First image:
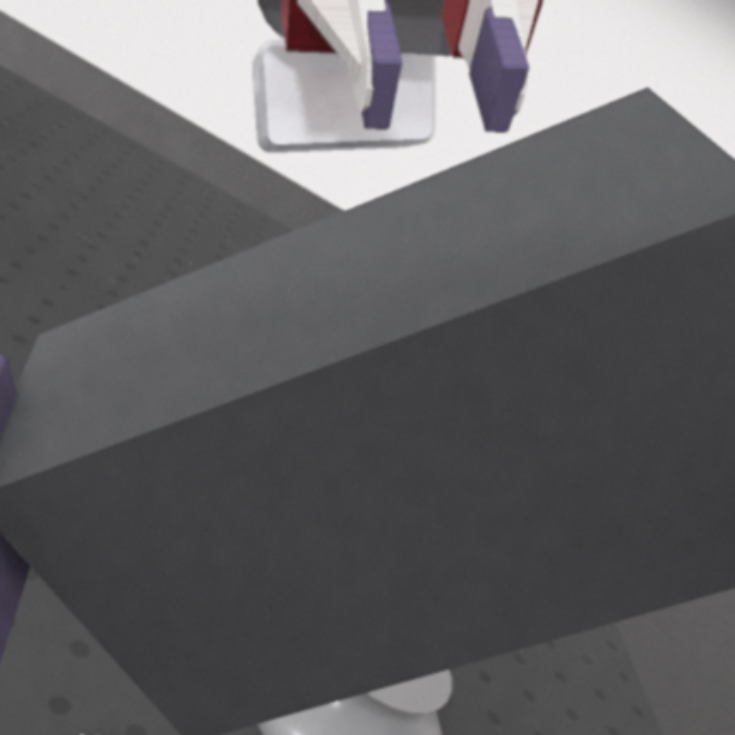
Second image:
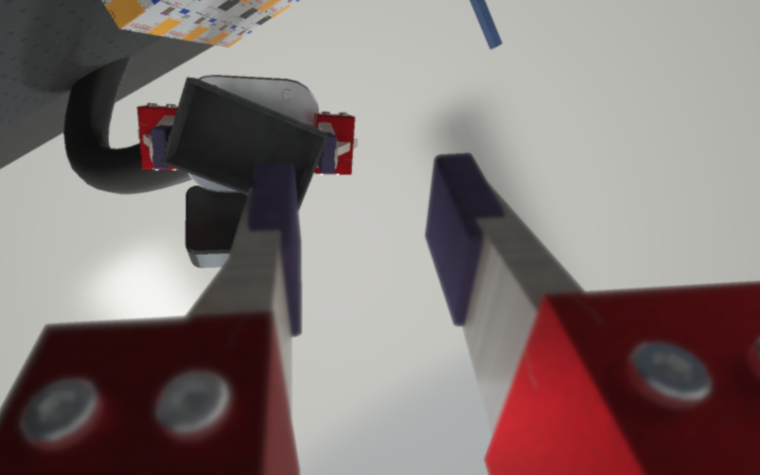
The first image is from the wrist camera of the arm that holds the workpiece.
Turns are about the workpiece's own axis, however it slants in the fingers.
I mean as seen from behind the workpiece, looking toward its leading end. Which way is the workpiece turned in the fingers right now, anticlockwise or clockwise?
Anticlockwise
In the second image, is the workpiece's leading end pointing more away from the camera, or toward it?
Toward
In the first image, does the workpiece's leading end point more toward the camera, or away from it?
Away
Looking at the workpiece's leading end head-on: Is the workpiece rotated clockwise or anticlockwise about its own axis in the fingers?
Clockwise
